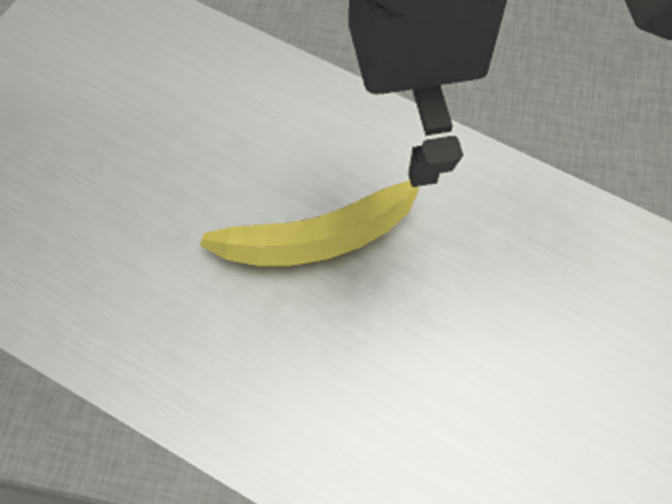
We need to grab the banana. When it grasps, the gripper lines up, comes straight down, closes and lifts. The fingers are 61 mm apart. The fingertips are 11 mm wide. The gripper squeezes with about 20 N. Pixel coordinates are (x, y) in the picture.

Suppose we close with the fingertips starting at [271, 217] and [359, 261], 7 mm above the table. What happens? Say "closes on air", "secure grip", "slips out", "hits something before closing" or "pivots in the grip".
secure grip
